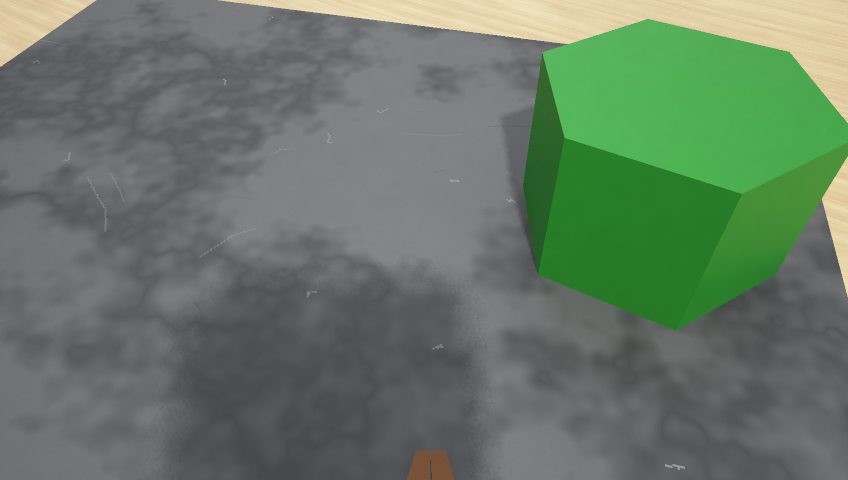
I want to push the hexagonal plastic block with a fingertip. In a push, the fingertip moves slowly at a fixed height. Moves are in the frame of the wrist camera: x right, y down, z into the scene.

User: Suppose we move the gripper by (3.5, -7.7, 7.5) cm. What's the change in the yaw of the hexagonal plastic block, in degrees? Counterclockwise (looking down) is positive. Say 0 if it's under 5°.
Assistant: -33

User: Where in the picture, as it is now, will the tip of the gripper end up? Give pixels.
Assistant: (543, 123)
